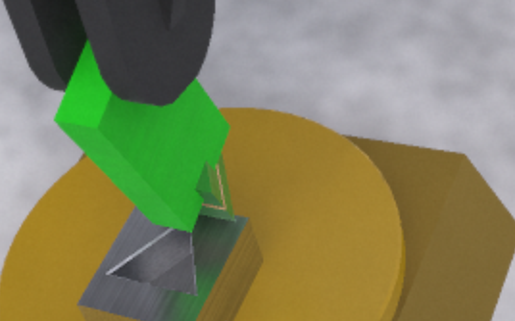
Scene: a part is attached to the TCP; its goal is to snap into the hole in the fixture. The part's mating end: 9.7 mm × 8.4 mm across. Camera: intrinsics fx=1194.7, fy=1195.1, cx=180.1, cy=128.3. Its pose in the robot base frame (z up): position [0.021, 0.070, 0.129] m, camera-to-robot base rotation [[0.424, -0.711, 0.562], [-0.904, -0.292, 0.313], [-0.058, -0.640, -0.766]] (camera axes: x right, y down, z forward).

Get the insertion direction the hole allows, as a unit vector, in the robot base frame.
[0.00, -0.22, -0.98]
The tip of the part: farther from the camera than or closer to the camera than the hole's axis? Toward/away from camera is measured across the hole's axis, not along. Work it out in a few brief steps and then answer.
Tip at (208, 195), hole at (163, 260)
Gap along the axis ≈ 1.2 mm
Pushed straight in, it lands at (211, 201)
Its miss has a component of 37.4 px farther from the camera
Scale that way ≈ 6.01 px/mm
Offset = 37.4 / 6.01 = 6.2 mm
Final answer: farther
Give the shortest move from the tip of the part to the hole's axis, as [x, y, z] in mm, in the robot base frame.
[-10.1, 1.8, -0.4]
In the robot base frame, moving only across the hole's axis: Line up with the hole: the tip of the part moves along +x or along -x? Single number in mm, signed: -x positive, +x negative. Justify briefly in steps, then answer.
Move right ≈ -8.1 mm, along [0.67, -0.72, 0.16]
Move farther from the camera ≈ -6.2 mm, along [0.74, 0.66, -0.15]
x: -8.1 × 0.67 + -6.2 × 0.74 = -10.0 mm
Final answer: +10.0
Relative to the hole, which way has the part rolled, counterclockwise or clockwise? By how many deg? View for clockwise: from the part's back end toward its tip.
0°
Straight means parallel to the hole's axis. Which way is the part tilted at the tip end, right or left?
Right
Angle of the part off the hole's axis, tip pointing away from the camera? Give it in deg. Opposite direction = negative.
+13
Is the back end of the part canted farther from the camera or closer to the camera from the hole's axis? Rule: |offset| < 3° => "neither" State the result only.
closer
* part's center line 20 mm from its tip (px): (147, 121)
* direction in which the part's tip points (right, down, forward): [0.36, 0.45, 0.82]
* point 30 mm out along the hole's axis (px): (86, 83)
